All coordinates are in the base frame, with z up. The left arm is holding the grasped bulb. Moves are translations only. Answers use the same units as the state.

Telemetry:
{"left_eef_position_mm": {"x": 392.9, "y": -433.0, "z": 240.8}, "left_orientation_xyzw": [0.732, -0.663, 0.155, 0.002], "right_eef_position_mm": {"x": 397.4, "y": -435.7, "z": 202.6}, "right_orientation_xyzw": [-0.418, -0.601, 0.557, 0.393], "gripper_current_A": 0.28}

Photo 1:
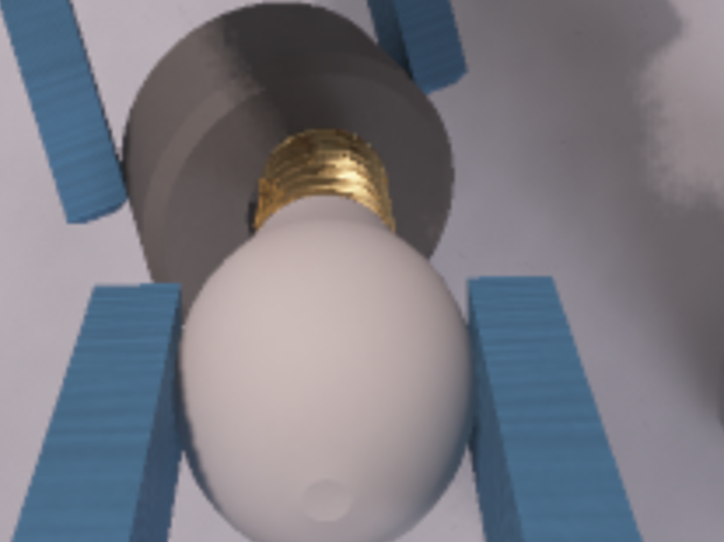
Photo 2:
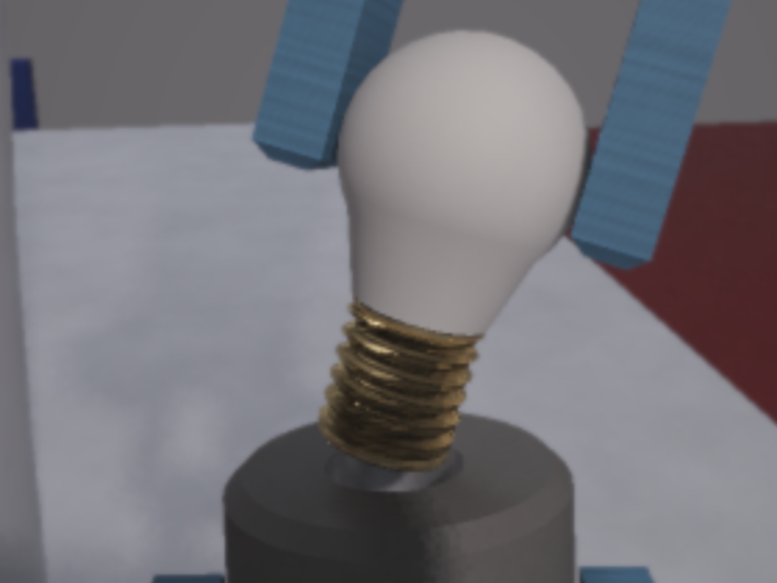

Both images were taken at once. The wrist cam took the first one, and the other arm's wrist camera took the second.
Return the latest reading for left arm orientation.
[0.732, -0.663, 0.155, 0.002]

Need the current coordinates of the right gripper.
{"x": 397.4, "y": -435.7, "z": 202.6}
